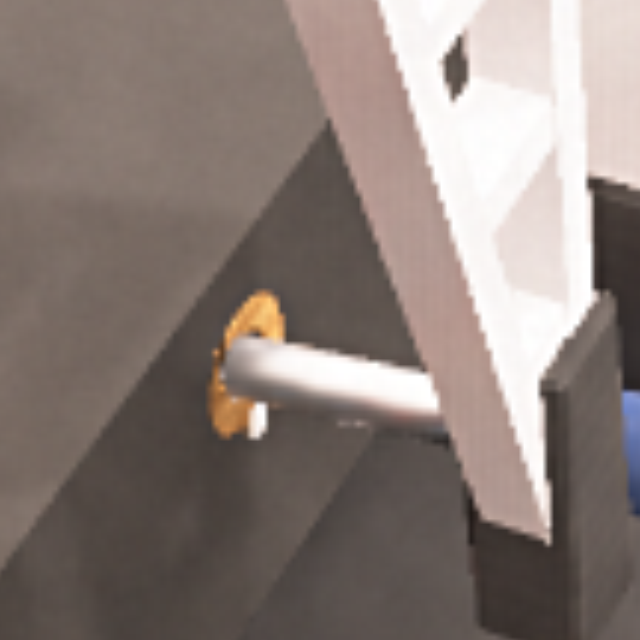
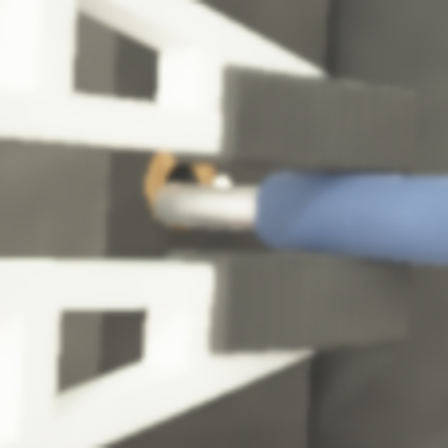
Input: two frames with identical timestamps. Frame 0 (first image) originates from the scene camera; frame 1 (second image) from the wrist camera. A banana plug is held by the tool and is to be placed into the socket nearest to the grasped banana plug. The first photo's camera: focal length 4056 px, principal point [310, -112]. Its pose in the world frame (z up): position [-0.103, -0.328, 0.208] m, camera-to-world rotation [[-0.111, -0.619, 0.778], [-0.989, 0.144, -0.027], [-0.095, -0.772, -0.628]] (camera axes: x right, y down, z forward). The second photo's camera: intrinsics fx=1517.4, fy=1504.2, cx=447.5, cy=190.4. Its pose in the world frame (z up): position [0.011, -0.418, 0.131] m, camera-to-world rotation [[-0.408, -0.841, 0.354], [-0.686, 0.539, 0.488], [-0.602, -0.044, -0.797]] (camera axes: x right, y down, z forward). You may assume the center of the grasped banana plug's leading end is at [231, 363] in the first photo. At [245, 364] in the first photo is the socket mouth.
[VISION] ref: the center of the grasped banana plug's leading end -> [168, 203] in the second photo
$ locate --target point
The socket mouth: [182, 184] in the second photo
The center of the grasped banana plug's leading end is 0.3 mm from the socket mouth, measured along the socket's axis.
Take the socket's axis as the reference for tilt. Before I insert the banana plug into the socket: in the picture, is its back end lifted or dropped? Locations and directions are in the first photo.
Lifted

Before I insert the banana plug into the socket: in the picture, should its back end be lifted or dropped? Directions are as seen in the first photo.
Dropped
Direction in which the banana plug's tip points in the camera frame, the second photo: [-0.71, -0.03, 0.70]

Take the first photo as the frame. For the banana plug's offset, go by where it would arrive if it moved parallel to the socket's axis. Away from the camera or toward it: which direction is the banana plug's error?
Toward the camera.

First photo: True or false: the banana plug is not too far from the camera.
True
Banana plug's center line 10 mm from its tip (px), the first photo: [370, 394]
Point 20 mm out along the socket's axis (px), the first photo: [534, 455]
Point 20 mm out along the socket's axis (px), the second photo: [332, 190]
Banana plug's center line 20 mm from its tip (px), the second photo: [297, 211]
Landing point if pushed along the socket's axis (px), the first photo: [226, 362]
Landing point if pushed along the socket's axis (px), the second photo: [165, 203]
